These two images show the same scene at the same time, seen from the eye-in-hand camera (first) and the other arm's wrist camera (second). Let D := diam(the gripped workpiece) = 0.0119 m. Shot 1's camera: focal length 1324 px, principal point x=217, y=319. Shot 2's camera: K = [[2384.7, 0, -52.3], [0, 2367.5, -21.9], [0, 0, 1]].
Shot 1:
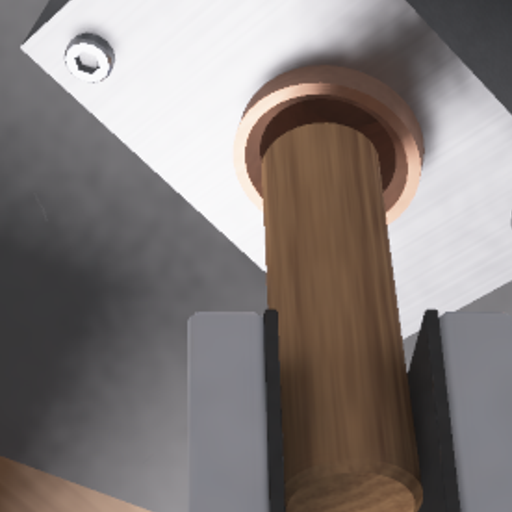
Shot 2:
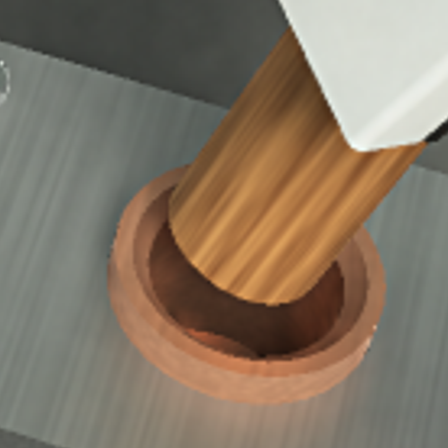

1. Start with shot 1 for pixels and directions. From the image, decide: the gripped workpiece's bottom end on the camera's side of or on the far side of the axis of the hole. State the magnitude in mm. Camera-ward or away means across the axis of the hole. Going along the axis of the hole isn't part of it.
camera's side, 1.1 mm
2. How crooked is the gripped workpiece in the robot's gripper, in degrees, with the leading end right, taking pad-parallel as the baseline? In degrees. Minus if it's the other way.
0
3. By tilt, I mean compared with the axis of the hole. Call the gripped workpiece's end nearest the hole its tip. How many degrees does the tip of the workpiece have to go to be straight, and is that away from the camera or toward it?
4°, away from the camera
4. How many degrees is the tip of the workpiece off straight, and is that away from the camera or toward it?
4°, toward the camera
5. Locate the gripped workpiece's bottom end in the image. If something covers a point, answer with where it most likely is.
x=319, y=162
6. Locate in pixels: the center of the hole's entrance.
x=325, y=164
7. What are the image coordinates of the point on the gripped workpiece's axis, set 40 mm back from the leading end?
x=349, y=495
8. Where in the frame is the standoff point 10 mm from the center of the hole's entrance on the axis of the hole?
x=309, y=224
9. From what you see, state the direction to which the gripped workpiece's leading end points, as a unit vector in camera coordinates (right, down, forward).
[-0.01, -0.76, 0.65]
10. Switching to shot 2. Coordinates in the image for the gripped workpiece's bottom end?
x=240, y=240
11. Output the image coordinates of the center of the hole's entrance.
x=250, y=263
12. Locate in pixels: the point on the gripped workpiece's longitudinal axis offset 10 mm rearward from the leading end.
x=304, y=155
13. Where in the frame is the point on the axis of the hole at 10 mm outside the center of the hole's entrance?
x=280, y=174
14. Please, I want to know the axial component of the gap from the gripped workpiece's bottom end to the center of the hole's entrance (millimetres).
1.4 mm
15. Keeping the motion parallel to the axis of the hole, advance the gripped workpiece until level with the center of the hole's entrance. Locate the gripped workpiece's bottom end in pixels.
x=236, y=253
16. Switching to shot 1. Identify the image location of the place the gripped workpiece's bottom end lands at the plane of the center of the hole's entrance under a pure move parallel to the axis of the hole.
x=321, y=154
